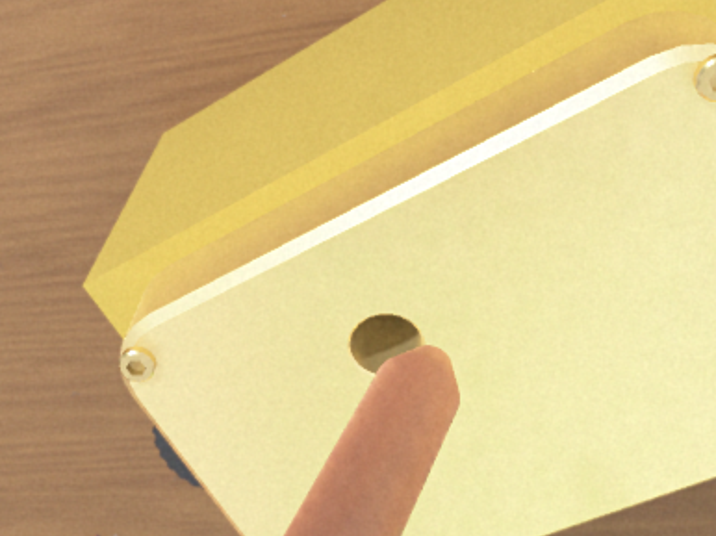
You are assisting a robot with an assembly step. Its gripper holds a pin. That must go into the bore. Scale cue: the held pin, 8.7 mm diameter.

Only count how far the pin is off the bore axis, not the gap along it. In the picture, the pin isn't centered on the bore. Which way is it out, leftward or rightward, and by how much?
Rightward, 5 mm
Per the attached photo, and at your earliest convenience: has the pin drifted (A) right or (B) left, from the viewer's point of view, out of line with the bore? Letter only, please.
A
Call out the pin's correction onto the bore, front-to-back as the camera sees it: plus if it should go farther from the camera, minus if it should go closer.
+20 mm
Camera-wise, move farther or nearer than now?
Farther
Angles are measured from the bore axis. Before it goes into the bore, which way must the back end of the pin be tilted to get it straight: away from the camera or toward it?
The back end must be tilted 2° toward the camera.
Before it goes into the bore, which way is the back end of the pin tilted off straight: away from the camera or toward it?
The back end is tilted 2° away from the camera.
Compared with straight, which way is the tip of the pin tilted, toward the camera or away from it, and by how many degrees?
Toward the camera, 2°
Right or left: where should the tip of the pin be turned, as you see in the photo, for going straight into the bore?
left
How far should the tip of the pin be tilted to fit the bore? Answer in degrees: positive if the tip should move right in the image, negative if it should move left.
-18°
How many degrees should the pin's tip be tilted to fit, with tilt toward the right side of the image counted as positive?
-18°
